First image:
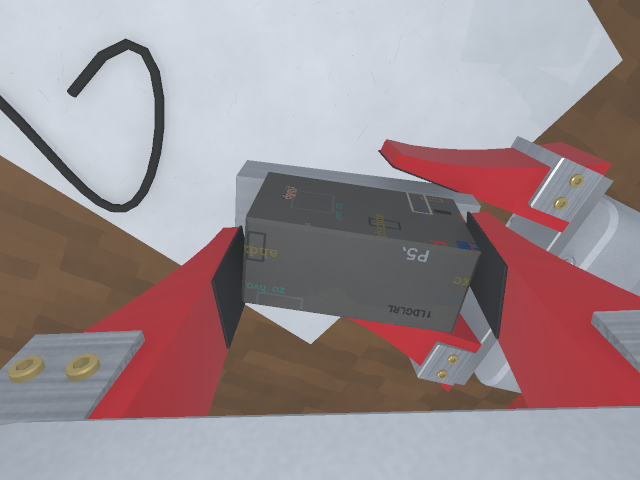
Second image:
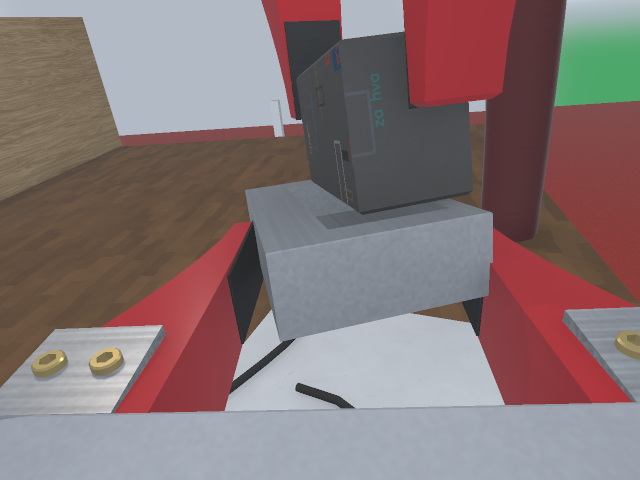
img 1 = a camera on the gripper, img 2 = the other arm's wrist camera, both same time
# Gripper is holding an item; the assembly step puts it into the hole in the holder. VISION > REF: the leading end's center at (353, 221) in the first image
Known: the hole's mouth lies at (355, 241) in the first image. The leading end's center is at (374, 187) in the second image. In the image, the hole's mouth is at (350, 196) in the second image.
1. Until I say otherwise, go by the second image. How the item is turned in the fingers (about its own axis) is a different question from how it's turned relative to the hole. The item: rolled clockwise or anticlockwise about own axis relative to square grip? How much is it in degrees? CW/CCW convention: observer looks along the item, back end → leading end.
13° clockwise
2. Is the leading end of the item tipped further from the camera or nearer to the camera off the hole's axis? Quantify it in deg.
0°
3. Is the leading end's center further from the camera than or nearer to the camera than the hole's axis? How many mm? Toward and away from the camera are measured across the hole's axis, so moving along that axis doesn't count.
3.5 mm further
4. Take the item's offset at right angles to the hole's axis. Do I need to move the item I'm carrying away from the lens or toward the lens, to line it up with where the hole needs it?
I need to move it toward the lens.
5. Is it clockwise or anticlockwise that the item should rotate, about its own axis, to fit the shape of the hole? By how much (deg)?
1° anticlockwise
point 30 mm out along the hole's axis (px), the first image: (358, 298)
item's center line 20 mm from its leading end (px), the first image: (354, 255)
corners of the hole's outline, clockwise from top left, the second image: (286, 188), (363, 176), (449, 208), (327, 229)
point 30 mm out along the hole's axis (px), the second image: (336, 67)
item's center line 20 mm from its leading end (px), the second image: (365, 106)
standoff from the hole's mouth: 0.7 mm
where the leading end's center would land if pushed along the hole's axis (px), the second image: (375, 190)
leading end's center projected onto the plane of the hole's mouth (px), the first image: (353, 220)
